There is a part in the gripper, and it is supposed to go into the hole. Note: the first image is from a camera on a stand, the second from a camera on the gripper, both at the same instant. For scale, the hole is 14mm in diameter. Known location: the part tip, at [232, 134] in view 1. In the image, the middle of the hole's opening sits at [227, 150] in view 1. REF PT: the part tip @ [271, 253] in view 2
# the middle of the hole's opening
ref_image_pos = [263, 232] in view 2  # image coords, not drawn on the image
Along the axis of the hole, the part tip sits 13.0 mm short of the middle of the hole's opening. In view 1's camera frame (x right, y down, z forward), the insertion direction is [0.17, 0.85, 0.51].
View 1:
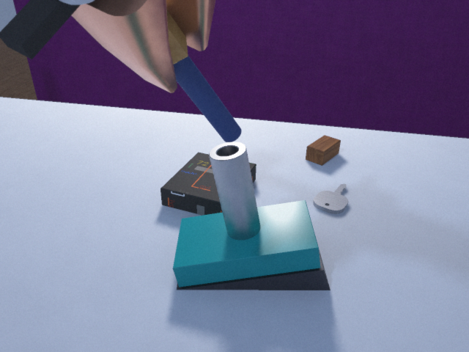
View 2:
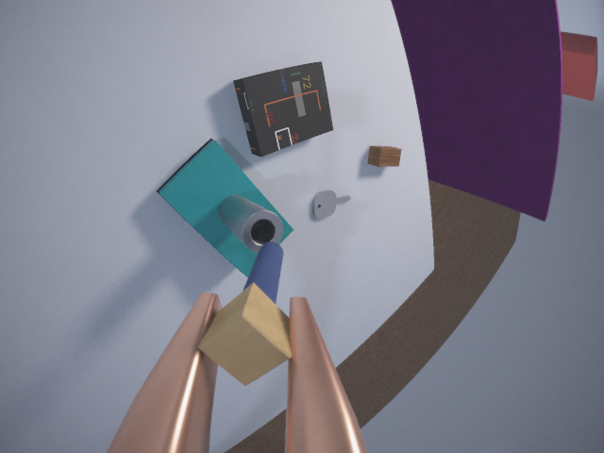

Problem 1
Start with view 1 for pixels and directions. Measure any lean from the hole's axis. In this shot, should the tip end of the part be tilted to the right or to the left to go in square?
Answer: It should be tilted to the left.
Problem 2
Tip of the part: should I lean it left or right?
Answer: Left.
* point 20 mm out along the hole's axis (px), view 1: [221, 121]
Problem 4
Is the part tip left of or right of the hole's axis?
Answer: right
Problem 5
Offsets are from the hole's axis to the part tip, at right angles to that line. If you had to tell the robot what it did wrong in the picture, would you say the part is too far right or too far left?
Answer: I'd say it's too far right.
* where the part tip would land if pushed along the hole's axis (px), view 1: [236, 153]
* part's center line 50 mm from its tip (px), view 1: [186, 73]
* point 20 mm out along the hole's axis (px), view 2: [277, 242]
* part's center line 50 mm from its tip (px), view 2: [258, 299]
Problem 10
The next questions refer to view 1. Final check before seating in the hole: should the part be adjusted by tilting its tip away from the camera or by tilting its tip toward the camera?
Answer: It should be adjusted by tilting its tip 18° toward the camera.
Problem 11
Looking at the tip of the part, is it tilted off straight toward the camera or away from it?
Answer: Away
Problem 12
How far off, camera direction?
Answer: 6.1 mm too close to the camera.
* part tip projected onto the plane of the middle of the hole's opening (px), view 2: [262, 246]
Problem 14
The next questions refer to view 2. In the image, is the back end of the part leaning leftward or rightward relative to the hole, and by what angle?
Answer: Leftward, 27°
